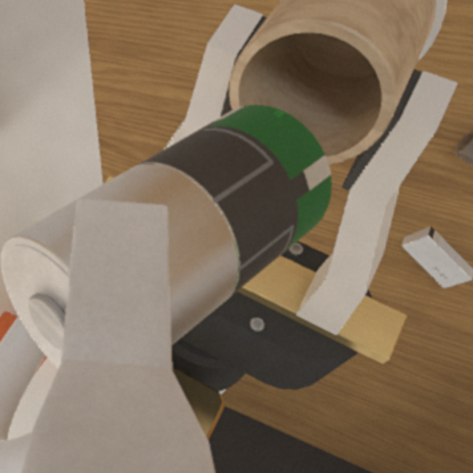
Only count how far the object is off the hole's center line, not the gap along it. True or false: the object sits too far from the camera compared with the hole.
True

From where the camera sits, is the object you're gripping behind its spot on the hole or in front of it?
Behind

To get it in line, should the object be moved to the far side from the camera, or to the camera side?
To the camera side, 2.2 mm.

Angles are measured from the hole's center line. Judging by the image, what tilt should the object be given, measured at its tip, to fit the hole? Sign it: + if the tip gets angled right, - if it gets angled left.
-17°

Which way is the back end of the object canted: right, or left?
It's canted left.

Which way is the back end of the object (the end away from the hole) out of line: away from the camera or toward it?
Toward it

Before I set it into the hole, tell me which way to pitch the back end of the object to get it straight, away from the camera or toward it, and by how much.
Away from the camera by 4°

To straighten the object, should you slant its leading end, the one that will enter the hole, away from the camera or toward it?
toward
